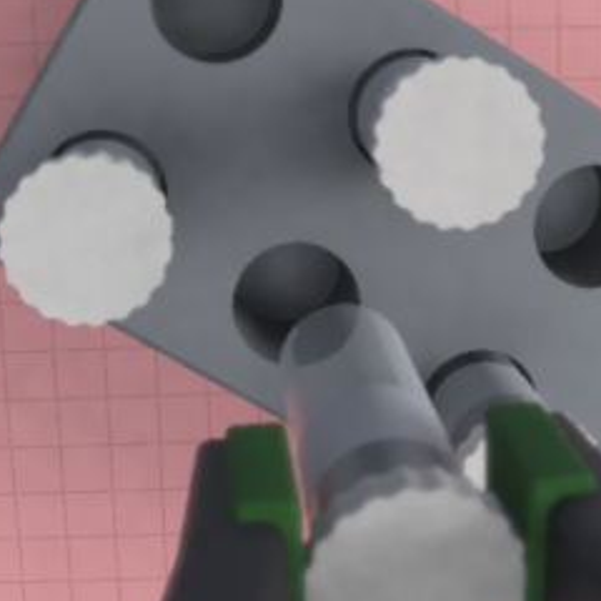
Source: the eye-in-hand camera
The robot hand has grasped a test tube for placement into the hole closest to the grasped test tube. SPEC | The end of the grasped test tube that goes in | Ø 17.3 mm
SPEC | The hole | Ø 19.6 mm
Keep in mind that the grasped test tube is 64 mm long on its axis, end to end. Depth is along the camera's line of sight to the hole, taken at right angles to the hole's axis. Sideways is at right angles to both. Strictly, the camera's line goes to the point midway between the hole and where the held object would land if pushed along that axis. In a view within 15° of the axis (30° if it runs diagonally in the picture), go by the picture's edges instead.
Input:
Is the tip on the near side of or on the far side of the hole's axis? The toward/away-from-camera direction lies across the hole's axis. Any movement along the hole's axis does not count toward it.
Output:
far side
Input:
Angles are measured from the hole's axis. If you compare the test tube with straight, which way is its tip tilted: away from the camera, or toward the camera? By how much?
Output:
Toward the camera, 3 degrees
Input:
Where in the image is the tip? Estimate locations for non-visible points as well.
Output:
(341, 362)
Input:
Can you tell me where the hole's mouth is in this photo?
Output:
(296, 305)
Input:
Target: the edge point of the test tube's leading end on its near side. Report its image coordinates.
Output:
(323, 311)
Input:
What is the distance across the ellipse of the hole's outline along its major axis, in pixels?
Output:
128
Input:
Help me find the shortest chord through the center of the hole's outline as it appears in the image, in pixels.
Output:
123
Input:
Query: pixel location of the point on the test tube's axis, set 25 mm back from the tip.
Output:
(364, 432)
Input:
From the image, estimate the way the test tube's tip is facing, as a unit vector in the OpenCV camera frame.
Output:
[0.01, -0.28, 0.96]
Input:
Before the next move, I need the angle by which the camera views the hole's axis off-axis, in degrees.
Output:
15
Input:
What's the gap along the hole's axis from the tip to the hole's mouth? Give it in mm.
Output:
Unclear from nearly end-on: probably 4 to 26 mm. A look from the side would help.
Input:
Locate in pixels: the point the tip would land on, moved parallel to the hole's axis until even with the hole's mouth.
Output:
(326, 322)
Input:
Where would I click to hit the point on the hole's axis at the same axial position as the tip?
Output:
(309, 343)
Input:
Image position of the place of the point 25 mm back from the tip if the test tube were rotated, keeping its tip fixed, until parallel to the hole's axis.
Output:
(365, 421)
